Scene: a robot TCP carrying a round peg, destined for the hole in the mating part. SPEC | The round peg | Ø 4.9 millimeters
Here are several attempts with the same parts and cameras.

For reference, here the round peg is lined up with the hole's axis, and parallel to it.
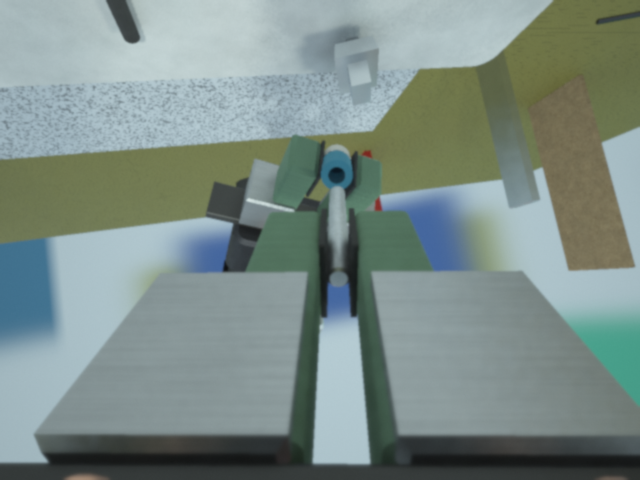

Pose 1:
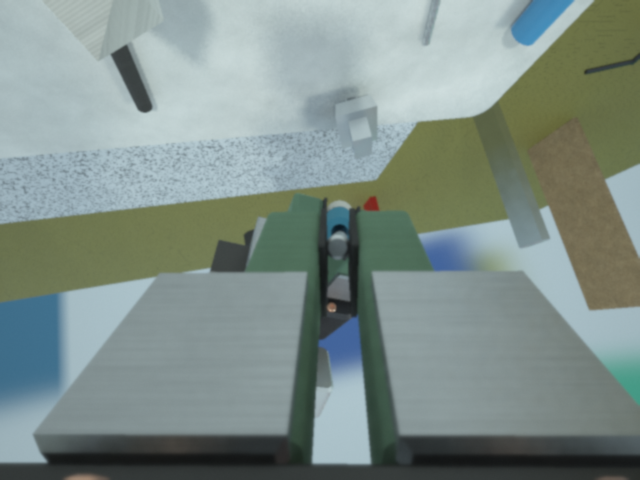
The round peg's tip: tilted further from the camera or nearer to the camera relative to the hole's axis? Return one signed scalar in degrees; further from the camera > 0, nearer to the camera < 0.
19
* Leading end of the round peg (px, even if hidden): (340,238)
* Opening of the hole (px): (339,232)

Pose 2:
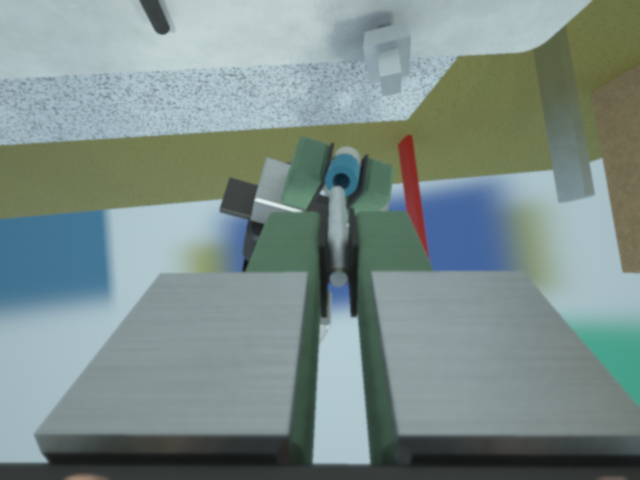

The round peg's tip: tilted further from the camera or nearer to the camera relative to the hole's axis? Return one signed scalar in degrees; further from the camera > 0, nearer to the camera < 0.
4
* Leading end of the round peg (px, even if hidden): (337,192)
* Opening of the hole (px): (341,181)

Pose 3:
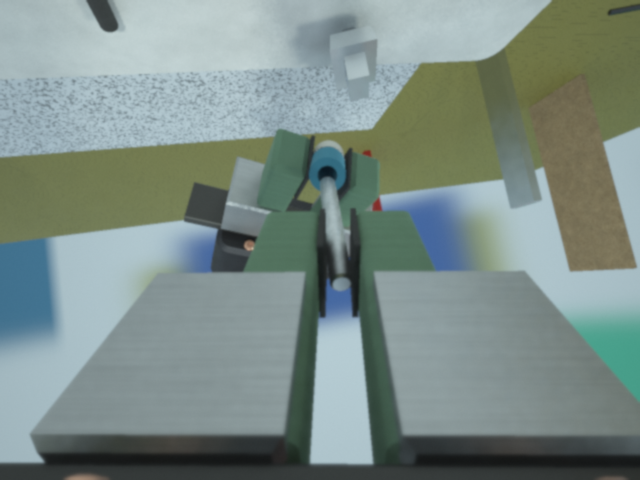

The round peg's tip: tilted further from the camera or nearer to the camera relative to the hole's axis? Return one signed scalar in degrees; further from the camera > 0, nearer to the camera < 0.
-6
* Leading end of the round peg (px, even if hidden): (327,183)
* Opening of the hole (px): (327,175)

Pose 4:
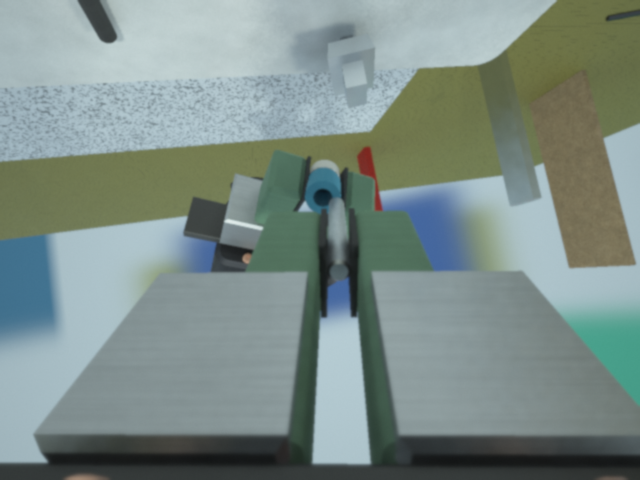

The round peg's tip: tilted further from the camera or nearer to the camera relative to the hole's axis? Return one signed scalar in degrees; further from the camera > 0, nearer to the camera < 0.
8
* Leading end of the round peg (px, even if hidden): (336,204)
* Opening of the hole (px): (322,197)

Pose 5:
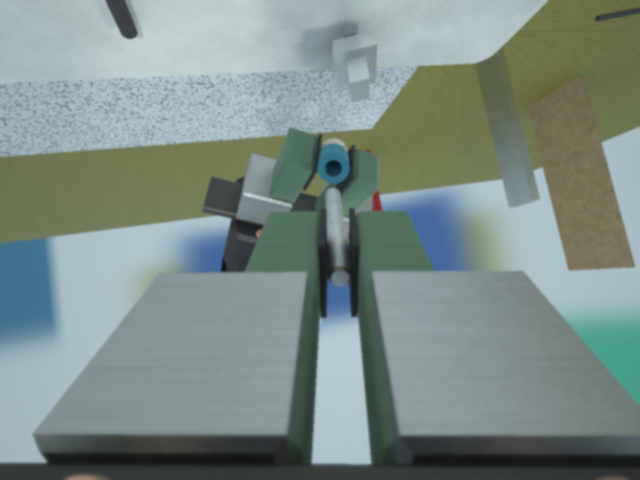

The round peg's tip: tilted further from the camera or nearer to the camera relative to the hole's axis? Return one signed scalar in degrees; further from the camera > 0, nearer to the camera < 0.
1
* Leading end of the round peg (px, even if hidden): (332,194)
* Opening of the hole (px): (333,168)

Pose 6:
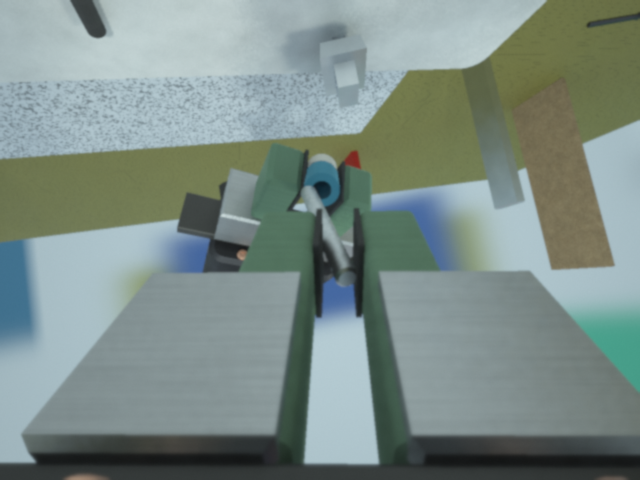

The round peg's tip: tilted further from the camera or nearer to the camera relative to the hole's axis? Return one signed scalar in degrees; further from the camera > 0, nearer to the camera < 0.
0
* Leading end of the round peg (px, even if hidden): (308,192)
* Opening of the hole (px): (321,190)

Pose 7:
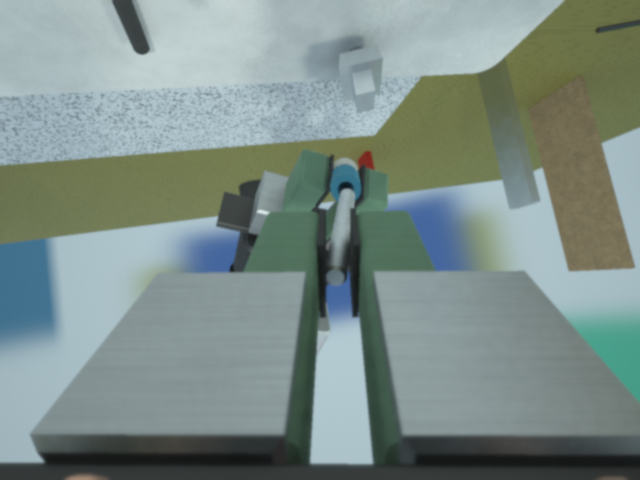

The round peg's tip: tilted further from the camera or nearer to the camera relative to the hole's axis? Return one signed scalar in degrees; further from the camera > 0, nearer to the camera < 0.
2
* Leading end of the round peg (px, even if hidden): (347,195)
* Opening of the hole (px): (345,189)
